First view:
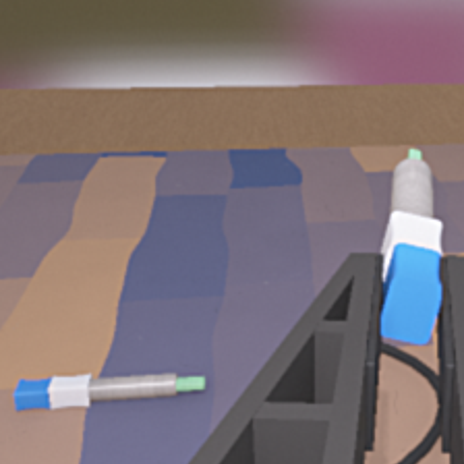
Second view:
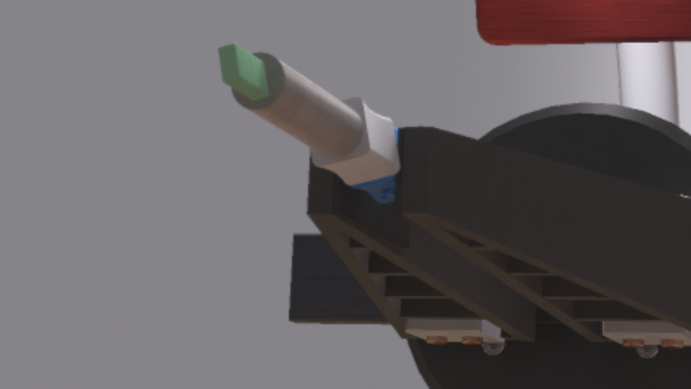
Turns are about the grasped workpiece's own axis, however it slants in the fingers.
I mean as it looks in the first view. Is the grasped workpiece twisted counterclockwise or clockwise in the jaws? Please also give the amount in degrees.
clockwise, 13 degrees
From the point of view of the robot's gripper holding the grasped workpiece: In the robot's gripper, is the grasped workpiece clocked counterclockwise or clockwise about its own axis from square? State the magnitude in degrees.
clockwise, 13 degrees
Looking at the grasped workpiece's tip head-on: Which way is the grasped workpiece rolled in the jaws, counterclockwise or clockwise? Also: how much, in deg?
counterclockwise, 13 degrees
